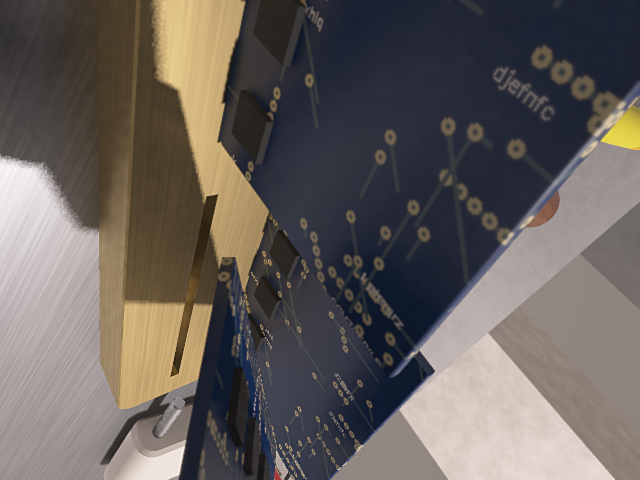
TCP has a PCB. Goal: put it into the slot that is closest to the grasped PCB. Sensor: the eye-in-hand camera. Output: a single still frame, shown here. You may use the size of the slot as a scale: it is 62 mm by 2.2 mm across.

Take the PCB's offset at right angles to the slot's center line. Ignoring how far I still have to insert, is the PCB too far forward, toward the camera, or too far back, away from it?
It's too far forward.
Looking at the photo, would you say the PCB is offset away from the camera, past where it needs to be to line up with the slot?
No
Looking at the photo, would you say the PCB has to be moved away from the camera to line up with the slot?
Yes
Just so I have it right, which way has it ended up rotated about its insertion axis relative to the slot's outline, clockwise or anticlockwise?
Anticlockwise
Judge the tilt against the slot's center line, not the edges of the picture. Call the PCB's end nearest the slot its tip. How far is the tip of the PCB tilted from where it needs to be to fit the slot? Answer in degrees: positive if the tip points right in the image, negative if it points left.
+32°
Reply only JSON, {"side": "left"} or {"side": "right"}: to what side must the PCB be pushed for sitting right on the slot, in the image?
{"side": "left"}
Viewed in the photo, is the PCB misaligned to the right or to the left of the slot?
Right
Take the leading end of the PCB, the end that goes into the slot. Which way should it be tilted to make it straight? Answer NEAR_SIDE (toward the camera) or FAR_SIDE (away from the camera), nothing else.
NEAR_SIDE
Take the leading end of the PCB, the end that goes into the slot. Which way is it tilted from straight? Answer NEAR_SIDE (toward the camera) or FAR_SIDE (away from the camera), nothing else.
FAR_SIDE
